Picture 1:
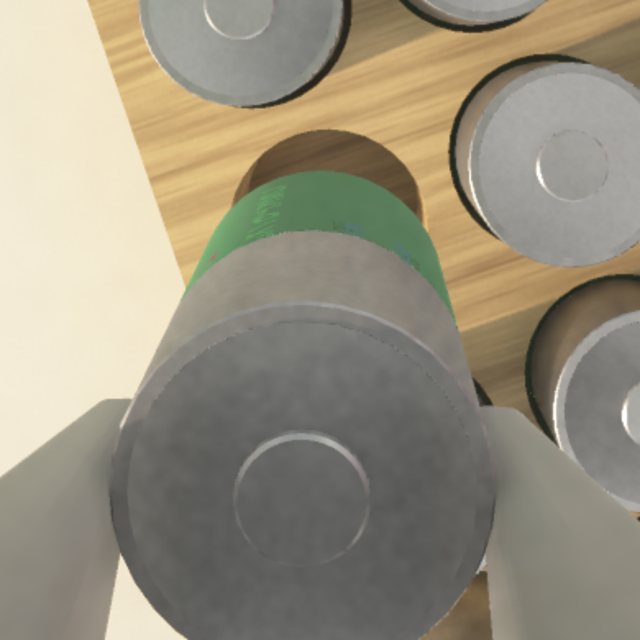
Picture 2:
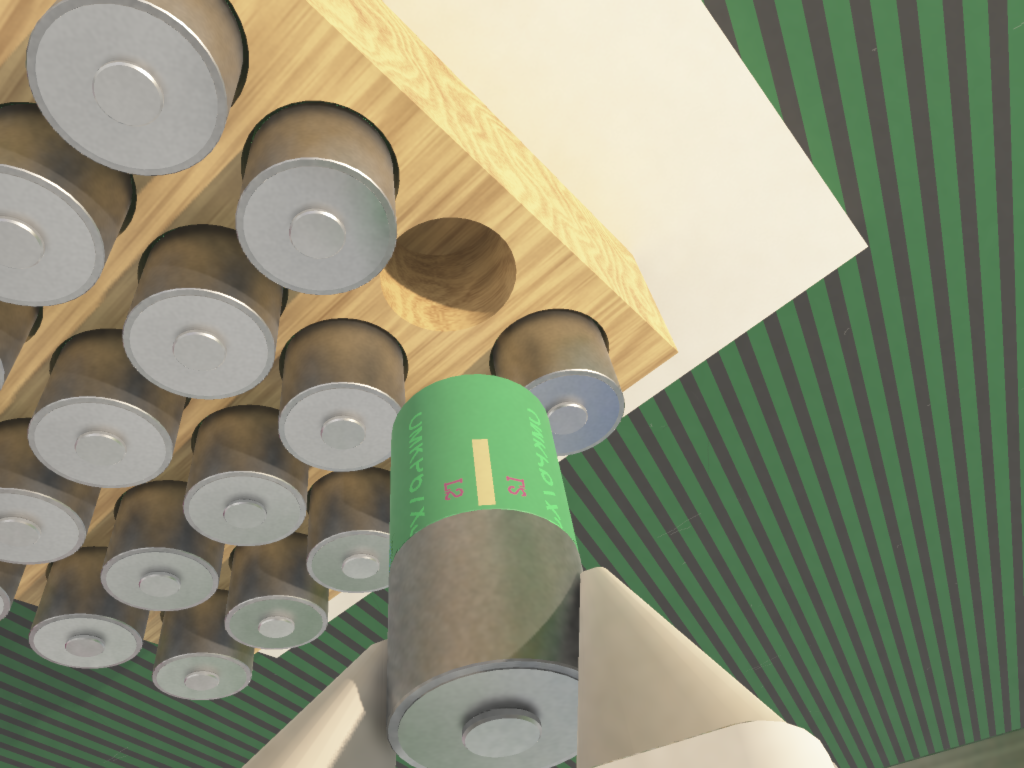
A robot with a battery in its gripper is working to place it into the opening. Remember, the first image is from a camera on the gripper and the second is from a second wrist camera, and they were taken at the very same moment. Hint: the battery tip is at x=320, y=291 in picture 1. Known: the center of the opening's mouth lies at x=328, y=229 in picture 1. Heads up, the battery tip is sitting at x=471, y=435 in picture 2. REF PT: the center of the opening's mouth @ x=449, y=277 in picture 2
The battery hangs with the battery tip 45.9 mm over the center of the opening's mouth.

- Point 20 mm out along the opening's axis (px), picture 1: x=324, y=250
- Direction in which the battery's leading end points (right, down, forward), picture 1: [0.00, -0.07, 1.00]
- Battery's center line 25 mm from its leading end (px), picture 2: x=483, y=555
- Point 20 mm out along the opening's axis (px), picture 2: x=458, y=337
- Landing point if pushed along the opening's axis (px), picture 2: x=447, y=277
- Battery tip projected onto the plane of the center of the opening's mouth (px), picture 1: x=329, y=231

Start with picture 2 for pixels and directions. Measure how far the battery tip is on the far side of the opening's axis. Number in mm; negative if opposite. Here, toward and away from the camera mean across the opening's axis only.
-0.2

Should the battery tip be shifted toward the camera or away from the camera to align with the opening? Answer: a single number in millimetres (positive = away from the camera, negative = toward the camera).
0.2

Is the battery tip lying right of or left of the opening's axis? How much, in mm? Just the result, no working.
Left, 0.2 mm

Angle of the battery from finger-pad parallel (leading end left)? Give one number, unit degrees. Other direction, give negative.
0

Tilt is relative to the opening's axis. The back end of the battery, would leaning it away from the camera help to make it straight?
Yes

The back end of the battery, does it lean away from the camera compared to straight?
No

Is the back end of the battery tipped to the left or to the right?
left

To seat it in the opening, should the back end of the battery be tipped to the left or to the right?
right
